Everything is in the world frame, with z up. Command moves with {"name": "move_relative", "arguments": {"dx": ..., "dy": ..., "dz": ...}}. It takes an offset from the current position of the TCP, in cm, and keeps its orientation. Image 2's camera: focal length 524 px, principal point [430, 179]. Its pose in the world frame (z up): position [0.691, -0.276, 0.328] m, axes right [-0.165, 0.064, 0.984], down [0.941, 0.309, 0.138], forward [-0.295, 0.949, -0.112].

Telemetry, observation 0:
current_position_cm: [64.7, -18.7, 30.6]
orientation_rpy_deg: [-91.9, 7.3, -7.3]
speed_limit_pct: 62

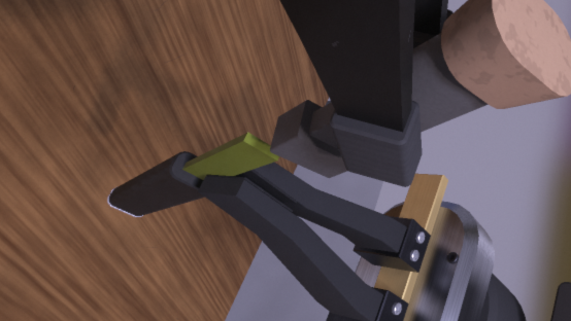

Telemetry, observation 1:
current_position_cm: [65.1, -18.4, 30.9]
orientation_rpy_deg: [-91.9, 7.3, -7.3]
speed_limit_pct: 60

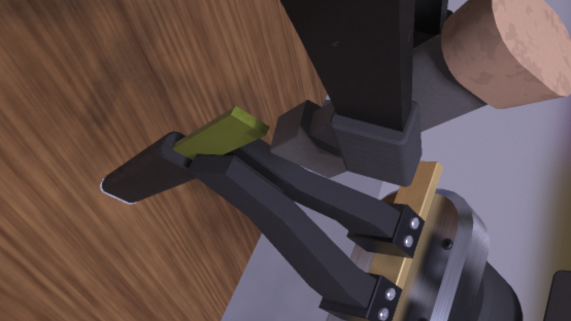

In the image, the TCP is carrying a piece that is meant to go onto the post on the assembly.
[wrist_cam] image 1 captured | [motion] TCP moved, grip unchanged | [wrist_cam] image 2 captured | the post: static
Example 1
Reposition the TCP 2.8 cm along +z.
{"name": "move_relative", "arguments": {"dx": 0.0, "dy": 0.0, "dz": 2.8}}
